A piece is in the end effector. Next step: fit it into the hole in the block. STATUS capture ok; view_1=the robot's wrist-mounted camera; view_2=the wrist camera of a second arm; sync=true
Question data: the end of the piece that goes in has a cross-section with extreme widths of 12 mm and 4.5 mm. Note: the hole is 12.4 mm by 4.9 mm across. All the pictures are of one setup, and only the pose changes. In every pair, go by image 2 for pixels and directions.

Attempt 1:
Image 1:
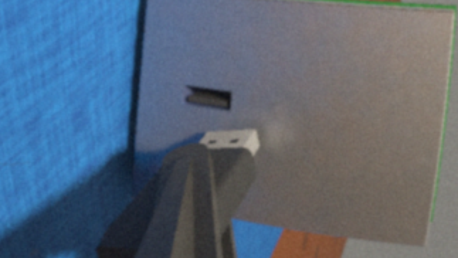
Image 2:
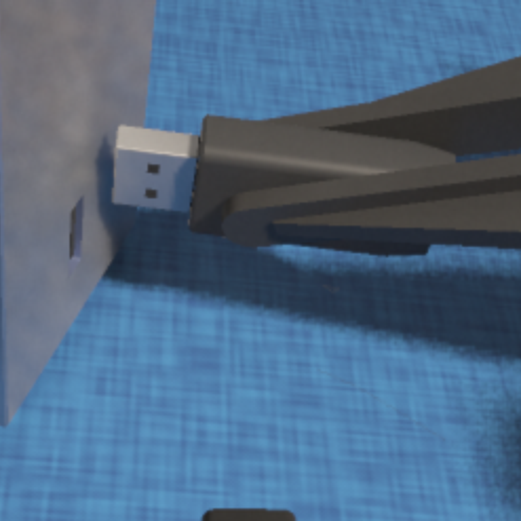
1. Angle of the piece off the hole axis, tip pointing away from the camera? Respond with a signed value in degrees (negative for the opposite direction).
-13
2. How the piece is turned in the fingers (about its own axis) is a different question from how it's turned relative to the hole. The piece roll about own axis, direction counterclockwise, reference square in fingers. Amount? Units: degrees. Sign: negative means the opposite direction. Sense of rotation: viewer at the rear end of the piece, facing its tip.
-5
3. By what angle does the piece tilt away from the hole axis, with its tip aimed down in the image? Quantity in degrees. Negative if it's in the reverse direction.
10
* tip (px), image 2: [115, 165]
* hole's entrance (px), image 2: [76, 236]

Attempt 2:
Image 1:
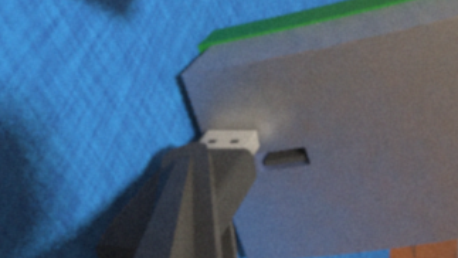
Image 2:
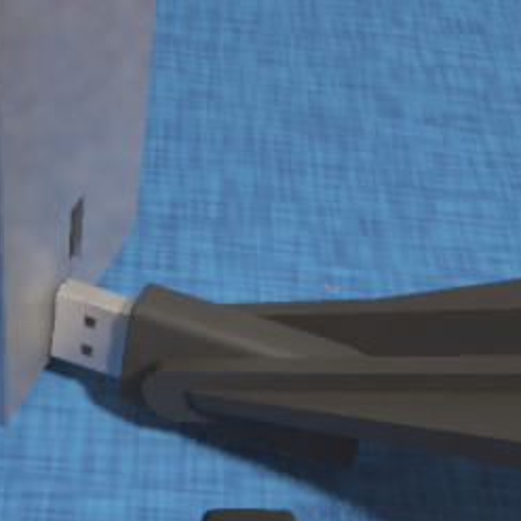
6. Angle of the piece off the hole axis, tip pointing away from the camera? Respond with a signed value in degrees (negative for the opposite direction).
0
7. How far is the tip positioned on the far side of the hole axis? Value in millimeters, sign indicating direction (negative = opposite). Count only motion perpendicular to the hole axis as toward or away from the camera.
1
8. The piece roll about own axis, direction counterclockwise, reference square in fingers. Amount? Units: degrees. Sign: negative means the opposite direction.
-7
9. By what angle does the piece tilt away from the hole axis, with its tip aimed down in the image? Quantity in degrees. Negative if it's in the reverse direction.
0
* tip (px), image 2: [59, 317]
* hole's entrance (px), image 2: [76, 236]
